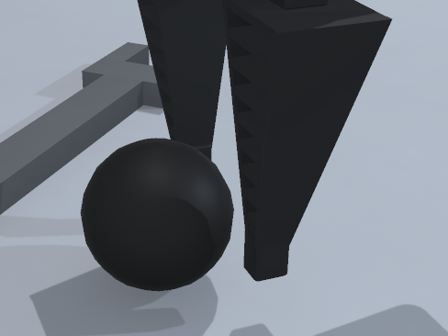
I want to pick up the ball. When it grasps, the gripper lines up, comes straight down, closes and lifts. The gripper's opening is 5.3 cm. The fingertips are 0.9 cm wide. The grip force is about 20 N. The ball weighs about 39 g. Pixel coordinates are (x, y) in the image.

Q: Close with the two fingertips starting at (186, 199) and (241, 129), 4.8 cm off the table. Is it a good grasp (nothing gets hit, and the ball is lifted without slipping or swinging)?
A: No
